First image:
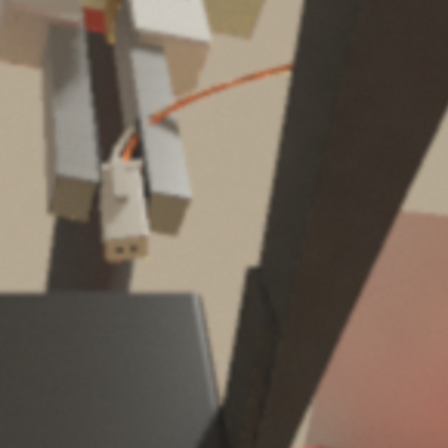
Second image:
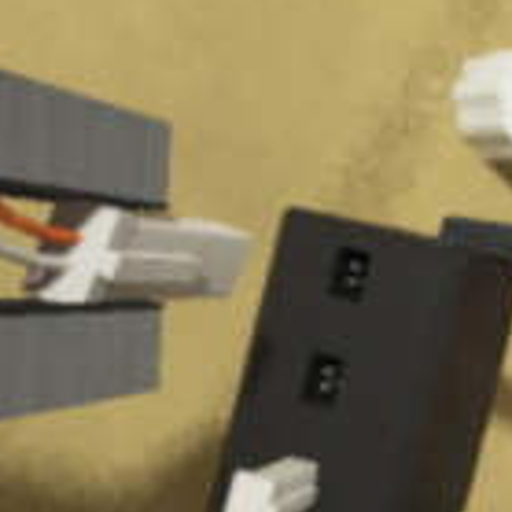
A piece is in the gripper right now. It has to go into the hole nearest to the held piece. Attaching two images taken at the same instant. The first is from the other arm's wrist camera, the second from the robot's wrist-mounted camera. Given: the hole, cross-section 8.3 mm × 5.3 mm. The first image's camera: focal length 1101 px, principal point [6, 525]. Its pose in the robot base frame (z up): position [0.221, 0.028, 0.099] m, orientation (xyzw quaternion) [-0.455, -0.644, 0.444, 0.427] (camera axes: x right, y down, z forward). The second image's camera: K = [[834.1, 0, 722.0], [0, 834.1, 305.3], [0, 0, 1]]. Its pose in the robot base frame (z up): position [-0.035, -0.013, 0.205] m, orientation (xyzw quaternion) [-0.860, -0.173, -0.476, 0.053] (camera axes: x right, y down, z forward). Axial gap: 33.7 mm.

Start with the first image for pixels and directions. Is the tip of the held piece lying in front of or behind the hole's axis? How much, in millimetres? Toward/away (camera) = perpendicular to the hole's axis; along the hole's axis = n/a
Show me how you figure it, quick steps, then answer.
The first image: leading end at [127, 249], hole at [138, 366]
The second image: leading end at [222, 260], hole at [349, 274]
Let g be the gap along the axis, d the offset away from the first image's camera, and s the offset to the right in the first image
s ≈ 0.4 mm
In the first image it looks 21.3 mm out along the axis: 0.67 g - 0.74 d = 21.3
In the second image it looks 13.7 mm out along the axis: 0.37 g + 0.86 d - 0.36 s = 13.7
Solving: g = 33.6 mm, d = 1.6 mm
So: Behind, 1.6 mm

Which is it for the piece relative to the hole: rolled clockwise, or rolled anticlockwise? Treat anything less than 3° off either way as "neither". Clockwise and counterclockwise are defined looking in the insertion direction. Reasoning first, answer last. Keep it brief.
Across its leading end, its midline runs from [105, 251] to [148, 246]
Matched to the hole, that would run from [105, 249] to [148, 249]
So it's rolled about 8° clockwise
So: Clockwise

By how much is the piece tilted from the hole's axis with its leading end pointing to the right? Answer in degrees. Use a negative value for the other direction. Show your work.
Leading end at [127, 249]
20 mm back along its center line: [119, 187]
If it were straight, that would be at [119, 187]
The difference has a component of 0.0 px to the right
At about 5.17 px/mm, that's 0.0 / 5.17 = 0.0 mm
Its tail end leans asin(0.0 / 20) = 0° that way
So: 0

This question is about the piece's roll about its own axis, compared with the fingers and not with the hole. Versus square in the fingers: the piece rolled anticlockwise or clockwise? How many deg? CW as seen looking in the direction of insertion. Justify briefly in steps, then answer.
Across its leading end, its midline runs from [105, 251] to [148, 246]
Square in the fingers, that would run from [105, 245] to [147, 252]
So it's rolled about 19° clockwise
So: Clockwise, 19°
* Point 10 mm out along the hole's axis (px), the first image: [133, 326]
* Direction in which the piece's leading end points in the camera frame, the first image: [0.00, 0.76, -0.64]
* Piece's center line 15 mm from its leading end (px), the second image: [139, 255]
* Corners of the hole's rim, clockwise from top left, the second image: [339, 244], [372, 252], [359, 303], [326, 295]
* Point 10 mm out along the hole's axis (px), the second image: [321, 273]
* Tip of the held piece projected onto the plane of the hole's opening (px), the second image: [340, 267]
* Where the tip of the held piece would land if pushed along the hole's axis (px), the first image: [141, 373]

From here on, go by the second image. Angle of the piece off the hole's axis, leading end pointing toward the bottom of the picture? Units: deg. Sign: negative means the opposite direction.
0

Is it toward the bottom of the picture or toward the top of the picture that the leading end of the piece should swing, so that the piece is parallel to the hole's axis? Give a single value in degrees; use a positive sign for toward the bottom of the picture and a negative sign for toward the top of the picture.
0
